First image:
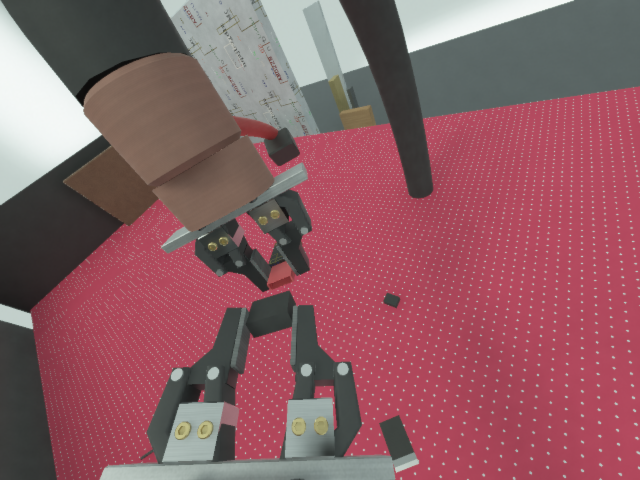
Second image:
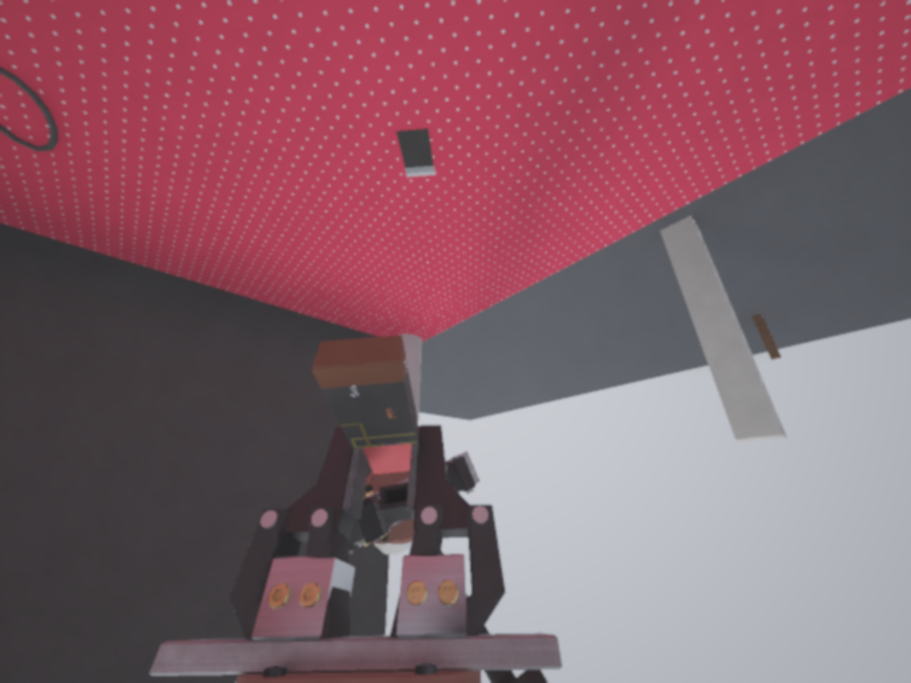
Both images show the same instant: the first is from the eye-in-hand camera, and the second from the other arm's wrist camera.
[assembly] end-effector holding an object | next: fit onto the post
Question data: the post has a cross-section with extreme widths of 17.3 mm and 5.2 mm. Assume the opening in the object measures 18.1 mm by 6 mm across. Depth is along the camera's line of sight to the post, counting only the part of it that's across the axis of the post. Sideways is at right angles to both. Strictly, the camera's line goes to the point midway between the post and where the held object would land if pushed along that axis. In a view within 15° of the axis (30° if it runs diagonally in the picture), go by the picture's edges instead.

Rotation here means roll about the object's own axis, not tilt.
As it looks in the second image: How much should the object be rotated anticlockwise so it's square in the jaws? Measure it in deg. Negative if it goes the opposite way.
+16.6
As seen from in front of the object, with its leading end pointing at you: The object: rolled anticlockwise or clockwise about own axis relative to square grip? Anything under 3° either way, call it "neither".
Clockwise
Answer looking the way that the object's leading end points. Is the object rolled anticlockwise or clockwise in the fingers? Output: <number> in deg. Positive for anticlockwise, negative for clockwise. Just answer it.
+16.6
